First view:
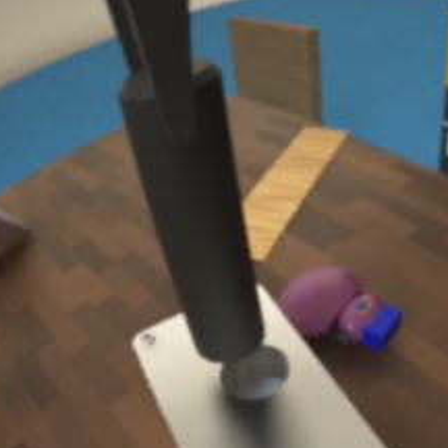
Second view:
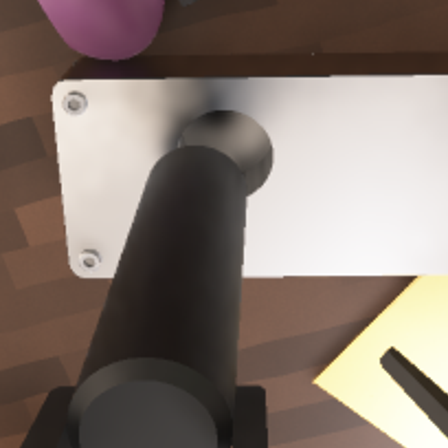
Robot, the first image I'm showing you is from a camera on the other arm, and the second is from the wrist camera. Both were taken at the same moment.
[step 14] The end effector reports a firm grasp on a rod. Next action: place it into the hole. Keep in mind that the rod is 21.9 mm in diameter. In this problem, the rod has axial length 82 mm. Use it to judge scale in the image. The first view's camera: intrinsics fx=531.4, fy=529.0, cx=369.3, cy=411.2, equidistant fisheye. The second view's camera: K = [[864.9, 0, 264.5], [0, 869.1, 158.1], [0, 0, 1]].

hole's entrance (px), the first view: (254, 370)
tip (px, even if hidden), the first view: (230, 340)
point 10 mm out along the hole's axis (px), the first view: (249, 348)
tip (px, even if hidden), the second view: (197, 189)
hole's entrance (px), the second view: (225, 156)
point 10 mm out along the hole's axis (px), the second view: (222, 172)
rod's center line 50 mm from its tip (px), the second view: (173, 309)
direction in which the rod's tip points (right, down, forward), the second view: [0.00, -0.36, 0.93]
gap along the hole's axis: 10.9 mm
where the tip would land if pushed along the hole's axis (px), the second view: (201, 170)
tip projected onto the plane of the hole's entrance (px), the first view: (237, 363)
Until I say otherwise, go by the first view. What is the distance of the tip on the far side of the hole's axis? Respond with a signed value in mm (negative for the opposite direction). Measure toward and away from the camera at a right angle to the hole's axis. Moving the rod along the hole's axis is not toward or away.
+4.7
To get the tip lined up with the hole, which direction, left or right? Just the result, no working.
right
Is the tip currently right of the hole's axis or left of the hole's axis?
left
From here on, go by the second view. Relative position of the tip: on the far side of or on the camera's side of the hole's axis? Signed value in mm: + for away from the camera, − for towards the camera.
+4.4
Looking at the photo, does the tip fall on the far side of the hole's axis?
yes
